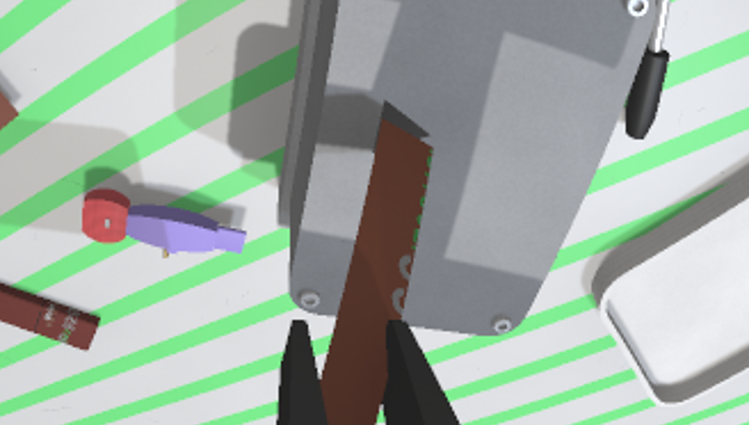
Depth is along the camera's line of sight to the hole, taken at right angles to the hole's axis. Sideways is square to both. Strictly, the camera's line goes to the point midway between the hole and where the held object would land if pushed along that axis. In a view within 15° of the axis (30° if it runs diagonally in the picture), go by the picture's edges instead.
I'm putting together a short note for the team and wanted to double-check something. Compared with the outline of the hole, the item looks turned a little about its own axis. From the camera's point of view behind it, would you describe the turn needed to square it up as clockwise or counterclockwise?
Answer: Clockwise

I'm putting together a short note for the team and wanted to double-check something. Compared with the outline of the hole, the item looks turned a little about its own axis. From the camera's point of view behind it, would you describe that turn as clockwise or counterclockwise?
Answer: Counterclockwise

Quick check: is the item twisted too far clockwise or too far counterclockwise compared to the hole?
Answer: counterclockwise

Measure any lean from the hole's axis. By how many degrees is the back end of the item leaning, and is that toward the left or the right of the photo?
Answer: 20°, toward the left.

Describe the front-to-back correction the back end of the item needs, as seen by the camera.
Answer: Leaning toward the camera
